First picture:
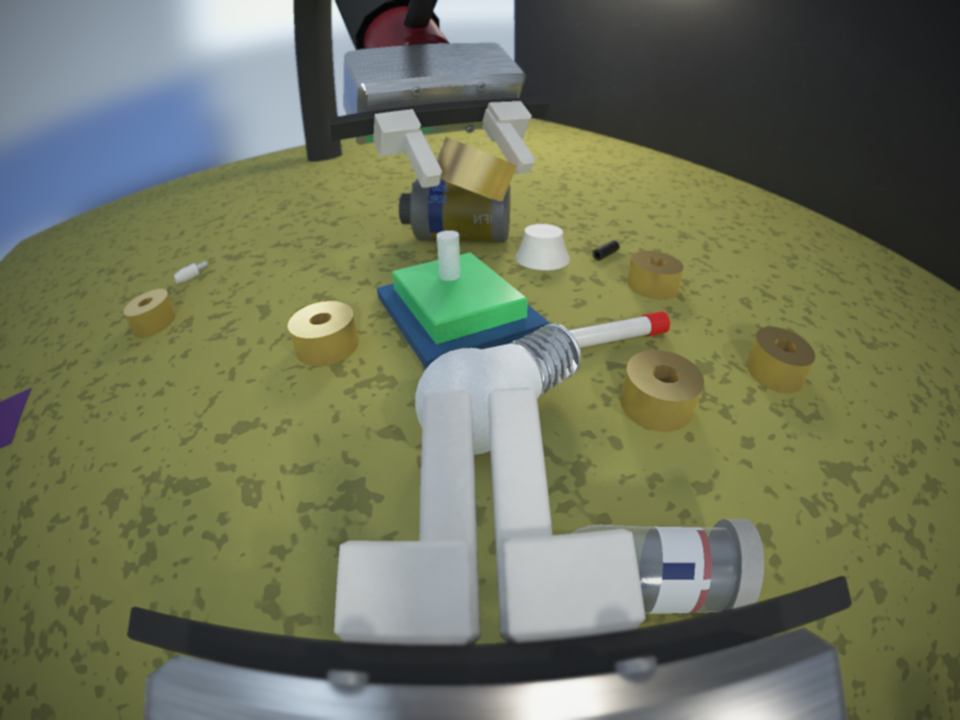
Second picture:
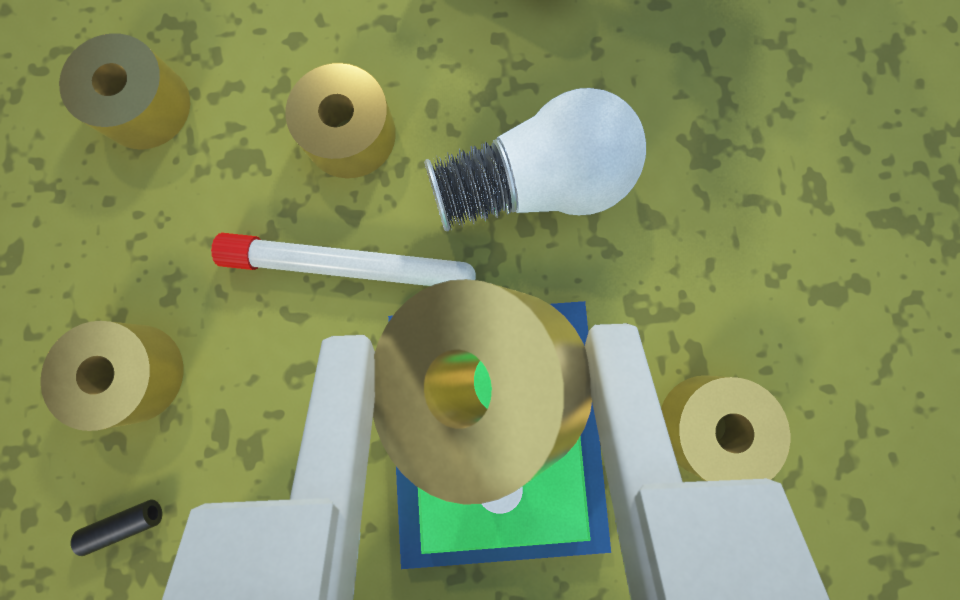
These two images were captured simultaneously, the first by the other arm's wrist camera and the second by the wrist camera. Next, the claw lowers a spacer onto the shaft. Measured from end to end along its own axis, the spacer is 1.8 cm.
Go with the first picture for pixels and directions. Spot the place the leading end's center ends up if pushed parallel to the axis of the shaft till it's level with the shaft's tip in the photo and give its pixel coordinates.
(468, 254)
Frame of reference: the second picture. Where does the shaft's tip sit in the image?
(499, 489)
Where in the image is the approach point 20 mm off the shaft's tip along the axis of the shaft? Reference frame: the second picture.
(503, 514)
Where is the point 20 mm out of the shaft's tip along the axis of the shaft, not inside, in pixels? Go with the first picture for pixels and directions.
(445, 200)
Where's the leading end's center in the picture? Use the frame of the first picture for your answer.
(466, 186)
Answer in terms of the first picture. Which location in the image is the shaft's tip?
(447, 234)
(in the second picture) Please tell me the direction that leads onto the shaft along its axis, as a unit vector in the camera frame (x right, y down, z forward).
[0.00, 0.13, 0.99]
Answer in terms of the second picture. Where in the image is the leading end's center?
(502, 381)
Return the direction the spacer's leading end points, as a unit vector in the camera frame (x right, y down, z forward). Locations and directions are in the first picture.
[-0.39, 0.83, 0.39]
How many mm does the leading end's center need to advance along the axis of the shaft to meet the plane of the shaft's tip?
35.5 mm
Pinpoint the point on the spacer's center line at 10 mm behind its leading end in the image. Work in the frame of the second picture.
(479, 385)
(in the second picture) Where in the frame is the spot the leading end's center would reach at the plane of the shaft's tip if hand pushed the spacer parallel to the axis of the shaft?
(496, 375)
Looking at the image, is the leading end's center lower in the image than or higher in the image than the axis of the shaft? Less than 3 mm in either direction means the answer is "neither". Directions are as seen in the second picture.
Higher
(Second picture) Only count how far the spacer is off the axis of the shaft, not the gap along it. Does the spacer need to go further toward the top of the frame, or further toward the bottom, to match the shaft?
Further toward the bottom
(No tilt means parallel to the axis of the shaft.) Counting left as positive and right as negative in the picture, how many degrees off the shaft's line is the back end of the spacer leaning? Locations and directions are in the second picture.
27°
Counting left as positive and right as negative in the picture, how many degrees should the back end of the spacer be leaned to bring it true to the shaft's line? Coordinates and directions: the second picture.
-27°
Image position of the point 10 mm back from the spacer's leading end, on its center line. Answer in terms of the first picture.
(474, 167)
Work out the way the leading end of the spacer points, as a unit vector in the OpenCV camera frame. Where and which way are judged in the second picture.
[0.45, 0.09, 0.89]
